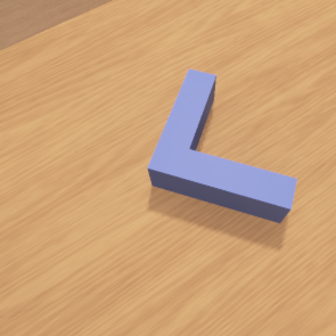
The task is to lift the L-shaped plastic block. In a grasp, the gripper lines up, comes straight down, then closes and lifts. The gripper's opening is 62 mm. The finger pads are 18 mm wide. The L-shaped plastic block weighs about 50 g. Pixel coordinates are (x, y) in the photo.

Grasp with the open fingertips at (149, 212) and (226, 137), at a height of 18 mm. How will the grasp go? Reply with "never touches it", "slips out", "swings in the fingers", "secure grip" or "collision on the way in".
secure grip
